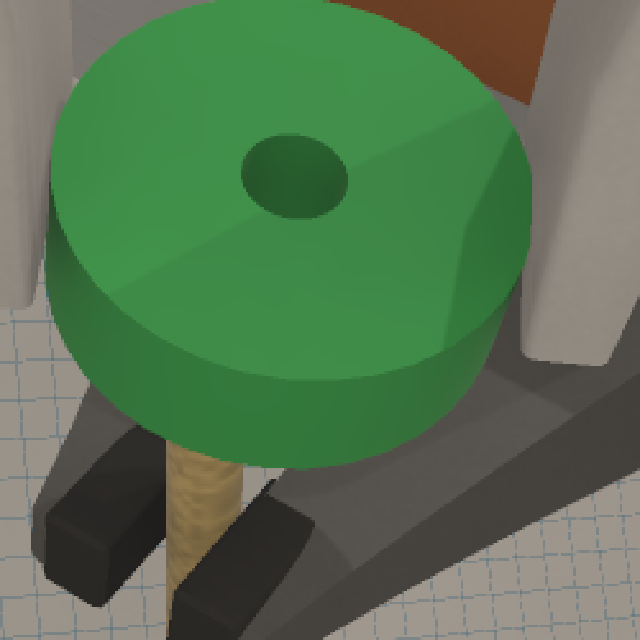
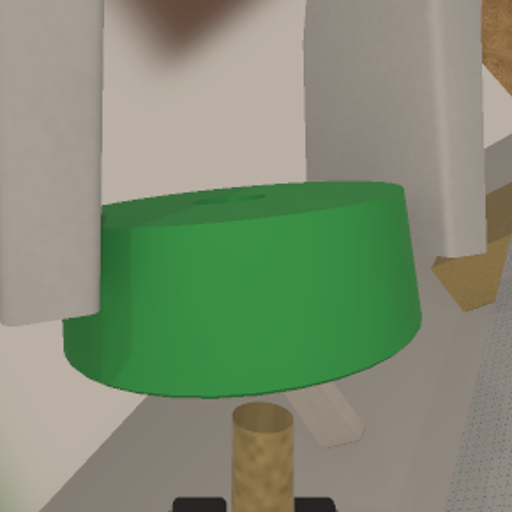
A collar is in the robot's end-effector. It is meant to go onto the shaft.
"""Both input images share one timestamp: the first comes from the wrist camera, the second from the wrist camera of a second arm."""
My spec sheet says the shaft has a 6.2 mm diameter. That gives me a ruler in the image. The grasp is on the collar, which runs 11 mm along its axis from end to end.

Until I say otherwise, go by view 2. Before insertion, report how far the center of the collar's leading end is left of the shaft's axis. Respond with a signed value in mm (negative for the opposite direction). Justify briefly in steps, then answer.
Leading end at [240, 318], shaft at [262, 416]
Gap along the axis ≈ 10.8 mm
Pushed straight on, it lands at [239, 439]
Its miss has a component of 23.3 px left
Scale that way ≈ 10.36 px/mm
Offset = 23.3 / 10.36 = 2.2 mm
So: 2.2
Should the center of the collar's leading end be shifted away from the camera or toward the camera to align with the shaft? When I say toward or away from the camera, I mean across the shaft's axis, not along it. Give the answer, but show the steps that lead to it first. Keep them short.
View 2: leading end at [240, 318], shaft at [262, 416]
View 1: leading end at [272, 275], shaft at [207, 389]
Let g be the gap along the axis, d the offset away from view 2's camera, and s the offset to the right in view 2
s ≈ -2.3 mm
In view 2 it looks 7.8 mm out along the axis: 0.9 g + 0.44 d + 0.01 s = 7.8
In view 1 it looks 8.2 mm out along the axis: 0.61 g - 0.64 d + 0.48 s = 8.2
Solving: g = 10.8 mm, d = -4.3 mm
So: away
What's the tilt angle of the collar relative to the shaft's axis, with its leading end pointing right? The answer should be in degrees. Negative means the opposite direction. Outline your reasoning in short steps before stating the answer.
Leading end at [240, 318]
10 mm back along its center line: [229, 211]
If it were straight, that would be at [241, 211]
The difference has a component of 11.7 px left
At about 10.25 px/mm, that's 11.7 / 10.25 = 1.1 mm
Its rear end leans asin(1.1 / 10) = 6° that way, so its leading end points right
So: 6
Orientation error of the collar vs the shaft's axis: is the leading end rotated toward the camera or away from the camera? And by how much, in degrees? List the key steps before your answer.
Leading end at [240, 318]
10 mm back along its center line: [229, 211]
If it were straight, that would be at [241, 211]
The difference has a component of 0.1 px away from the camera
At about 1.32 px/mm, that's 0.1 / 1.32 = 0.1 mm
Its rear end leans asin(0.1 / 10) = 1° that way, so its leading end points toward the camera
So: 1° toward
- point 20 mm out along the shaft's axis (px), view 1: [212, 207]
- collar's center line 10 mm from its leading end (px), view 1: [292, 187]
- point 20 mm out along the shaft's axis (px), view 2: [264, 214]
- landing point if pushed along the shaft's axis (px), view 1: [265, 369]
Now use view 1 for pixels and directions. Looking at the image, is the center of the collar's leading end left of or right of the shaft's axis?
right
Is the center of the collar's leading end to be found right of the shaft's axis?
yes
